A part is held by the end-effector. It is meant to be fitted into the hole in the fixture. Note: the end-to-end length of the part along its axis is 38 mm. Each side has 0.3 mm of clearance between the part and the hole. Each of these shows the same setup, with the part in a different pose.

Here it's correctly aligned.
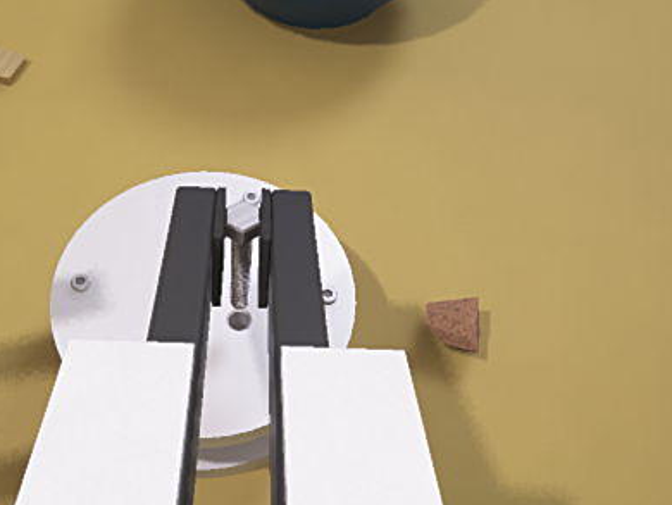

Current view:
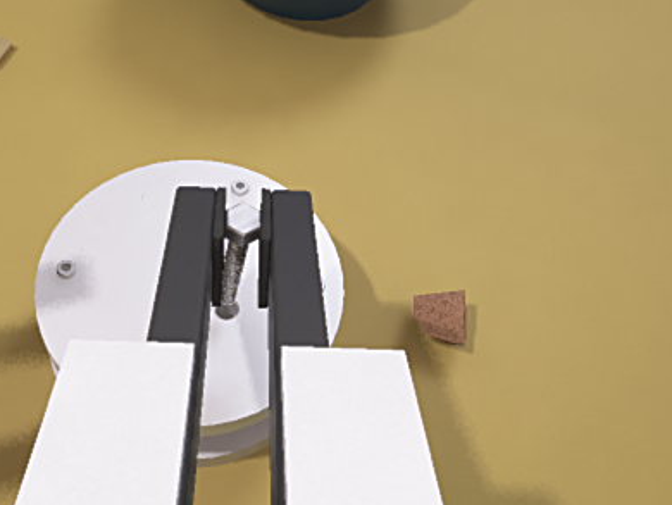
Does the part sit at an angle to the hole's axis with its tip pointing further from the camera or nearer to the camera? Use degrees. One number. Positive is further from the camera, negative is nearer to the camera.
+3
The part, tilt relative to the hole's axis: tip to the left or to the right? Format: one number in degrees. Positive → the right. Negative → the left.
-4
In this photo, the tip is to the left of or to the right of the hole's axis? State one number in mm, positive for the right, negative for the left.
0.0
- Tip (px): (227,296)
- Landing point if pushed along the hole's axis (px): (226,308)
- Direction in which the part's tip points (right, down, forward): [-0.14, 0.54, 0.83]

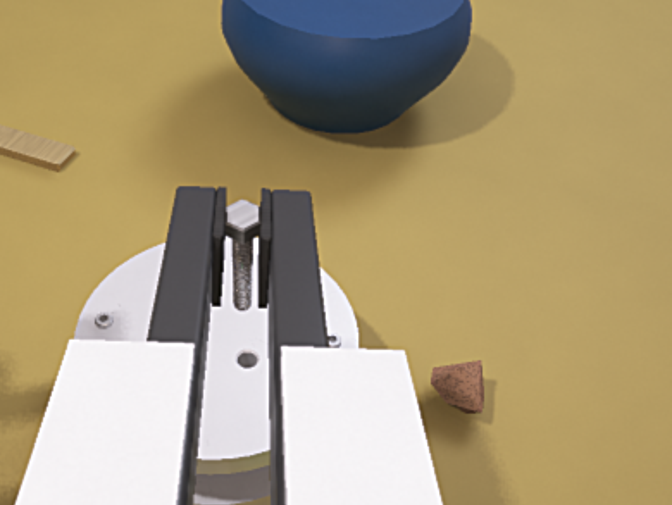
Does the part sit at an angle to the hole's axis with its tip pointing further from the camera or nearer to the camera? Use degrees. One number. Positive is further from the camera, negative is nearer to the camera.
+11
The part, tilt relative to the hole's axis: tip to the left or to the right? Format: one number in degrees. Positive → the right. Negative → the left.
0
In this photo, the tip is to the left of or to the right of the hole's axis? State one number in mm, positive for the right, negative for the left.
-1.4
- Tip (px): (242,303)
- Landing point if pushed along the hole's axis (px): (242,370)
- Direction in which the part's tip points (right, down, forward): [-0.02, 0.61, 0.79]
